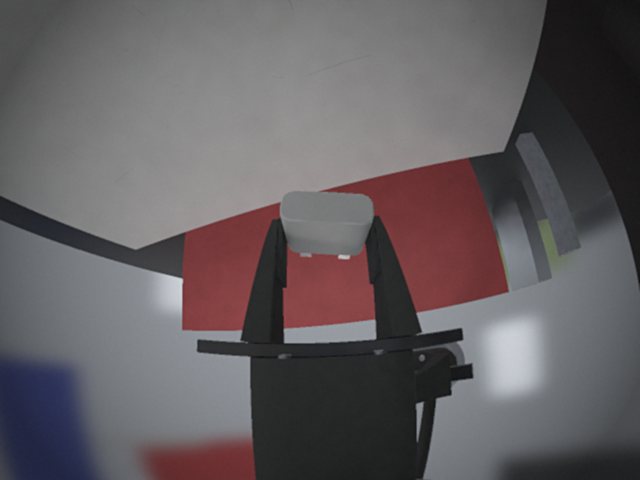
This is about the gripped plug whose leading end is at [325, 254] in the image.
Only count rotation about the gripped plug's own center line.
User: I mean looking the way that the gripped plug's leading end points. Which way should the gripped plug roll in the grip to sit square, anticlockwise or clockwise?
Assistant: anticlockwise
